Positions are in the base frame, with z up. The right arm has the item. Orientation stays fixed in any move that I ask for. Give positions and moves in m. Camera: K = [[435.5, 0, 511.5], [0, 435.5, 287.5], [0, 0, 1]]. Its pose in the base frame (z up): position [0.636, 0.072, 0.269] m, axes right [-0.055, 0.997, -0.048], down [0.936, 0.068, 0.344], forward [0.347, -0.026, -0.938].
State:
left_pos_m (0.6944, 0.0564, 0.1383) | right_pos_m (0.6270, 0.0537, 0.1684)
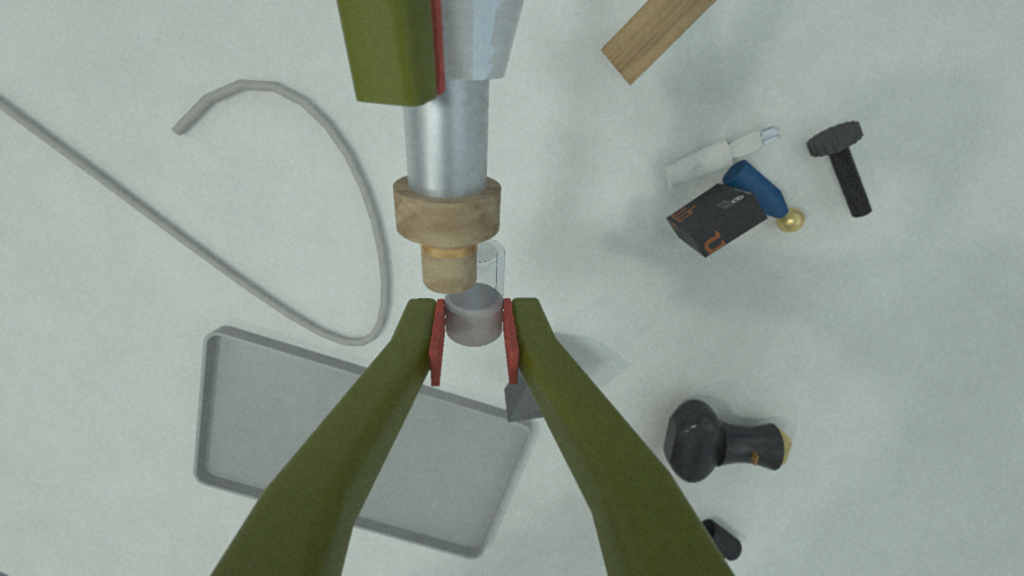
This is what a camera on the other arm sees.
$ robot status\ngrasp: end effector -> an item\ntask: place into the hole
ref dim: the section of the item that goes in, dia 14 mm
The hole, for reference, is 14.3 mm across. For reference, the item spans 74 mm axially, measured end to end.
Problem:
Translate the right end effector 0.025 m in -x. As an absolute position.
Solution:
(0.6020, 0.0537, 0.1684)
